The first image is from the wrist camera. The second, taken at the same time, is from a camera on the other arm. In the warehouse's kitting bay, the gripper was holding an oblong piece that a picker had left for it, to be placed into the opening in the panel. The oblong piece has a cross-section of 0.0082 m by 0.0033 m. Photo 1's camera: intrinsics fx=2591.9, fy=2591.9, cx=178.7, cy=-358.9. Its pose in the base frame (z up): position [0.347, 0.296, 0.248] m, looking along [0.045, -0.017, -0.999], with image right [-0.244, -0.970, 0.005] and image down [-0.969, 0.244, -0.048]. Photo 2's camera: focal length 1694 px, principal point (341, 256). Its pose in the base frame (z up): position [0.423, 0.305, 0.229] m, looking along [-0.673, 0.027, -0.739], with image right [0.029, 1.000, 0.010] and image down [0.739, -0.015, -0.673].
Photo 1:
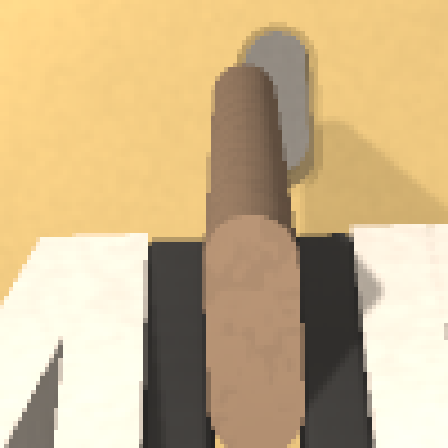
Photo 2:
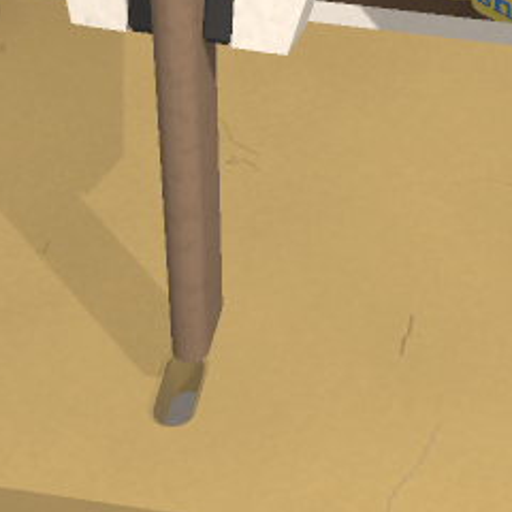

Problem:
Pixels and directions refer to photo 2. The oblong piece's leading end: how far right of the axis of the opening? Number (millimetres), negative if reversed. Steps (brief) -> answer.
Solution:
Tip at (197, 327), opening at (178, 386)
Gap along the axis ≈ 8.3 mm
Pushed straight in, it lands at (202, 385)
Its miss has a component of 23.7 px right
Scale that way ≈ 10.96 px/mm
Offset = 23.7 / 10.96 = 2.2 mm
Final answer: 2.2
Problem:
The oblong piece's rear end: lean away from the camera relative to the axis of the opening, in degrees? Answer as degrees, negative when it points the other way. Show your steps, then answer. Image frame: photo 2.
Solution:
If it were straight, the oblong piece would be seen about 40° from end-on
It's seen about 40° from end-on
Its rear end leans 40 - 40 = 0°
Final answer: 0
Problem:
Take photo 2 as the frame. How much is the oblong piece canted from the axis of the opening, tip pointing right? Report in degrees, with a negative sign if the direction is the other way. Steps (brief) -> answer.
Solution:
Tip at (197, 327)
30 mm back along its center line: (186, 71)
If it were straight, that would be at (176, 70)
The difference has a component of 9.8 px right
At about 13.39 px/mm, that's 9.8 / 13.39 = 0.7 mm
Its rear end leans asin(0.7 / 30) = 1° that way, so its tip points left
Final answer: -1
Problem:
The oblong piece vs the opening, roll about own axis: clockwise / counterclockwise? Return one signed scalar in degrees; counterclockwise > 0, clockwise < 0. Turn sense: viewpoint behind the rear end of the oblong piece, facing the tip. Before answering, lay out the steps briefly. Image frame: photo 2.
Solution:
Across its tip, its midline runs from (179, 324) to (215, 330)
Matched to the opening, that would run from (179, 324) to (215, 329)
So it's rolled about 1° clockwise
Final answer: -1
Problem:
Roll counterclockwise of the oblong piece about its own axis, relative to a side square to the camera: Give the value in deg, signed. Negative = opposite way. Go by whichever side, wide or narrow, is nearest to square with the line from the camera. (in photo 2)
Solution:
-15
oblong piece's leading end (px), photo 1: (246, 144)
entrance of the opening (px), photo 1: (279, 111)
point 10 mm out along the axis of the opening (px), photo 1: (288, 137)
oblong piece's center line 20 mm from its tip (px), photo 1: (249, 211)
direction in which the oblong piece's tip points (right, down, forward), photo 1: [0.02, 0.05, 1.00]
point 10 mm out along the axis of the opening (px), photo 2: (171, 315)
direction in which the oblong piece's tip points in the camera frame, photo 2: [-0.04, 0.67, 0.74]
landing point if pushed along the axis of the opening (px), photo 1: (241, 122)
